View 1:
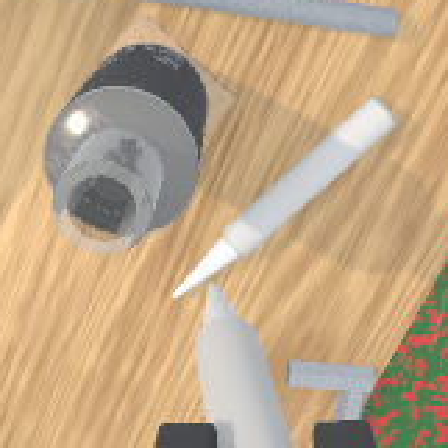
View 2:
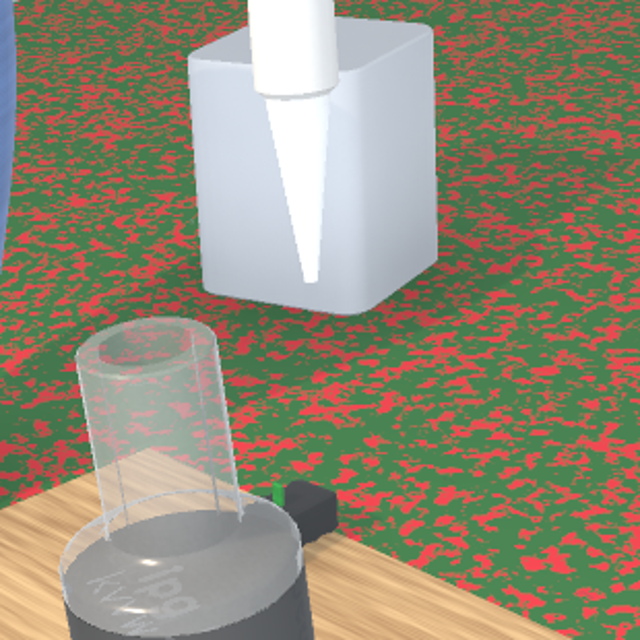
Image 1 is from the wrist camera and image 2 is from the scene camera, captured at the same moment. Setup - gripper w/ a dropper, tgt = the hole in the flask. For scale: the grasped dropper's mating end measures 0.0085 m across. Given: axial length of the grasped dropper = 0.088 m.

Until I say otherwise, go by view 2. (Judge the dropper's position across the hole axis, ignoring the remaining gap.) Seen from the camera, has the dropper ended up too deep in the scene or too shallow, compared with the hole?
Too deep
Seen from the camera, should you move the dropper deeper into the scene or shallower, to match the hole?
Shallower
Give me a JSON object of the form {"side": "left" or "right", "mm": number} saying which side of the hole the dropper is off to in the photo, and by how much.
{"side": "right", "mm": 23}
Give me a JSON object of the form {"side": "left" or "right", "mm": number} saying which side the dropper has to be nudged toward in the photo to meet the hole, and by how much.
{"side": "left", "mm": 23}
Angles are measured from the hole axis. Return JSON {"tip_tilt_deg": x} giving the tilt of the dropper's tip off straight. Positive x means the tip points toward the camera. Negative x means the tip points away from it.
{"tip_tilt_deg": 6}
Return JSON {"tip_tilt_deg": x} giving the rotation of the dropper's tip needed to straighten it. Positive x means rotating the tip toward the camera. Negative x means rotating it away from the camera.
{"tip_tilt_deg": -6}
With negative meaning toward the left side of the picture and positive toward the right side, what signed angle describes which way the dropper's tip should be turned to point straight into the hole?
+3°
